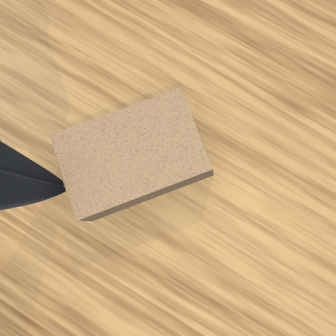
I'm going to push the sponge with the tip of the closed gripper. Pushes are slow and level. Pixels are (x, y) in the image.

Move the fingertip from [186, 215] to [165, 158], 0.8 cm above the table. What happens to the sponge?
It slides, and turns counterclockwise by about 20° (seen from above).
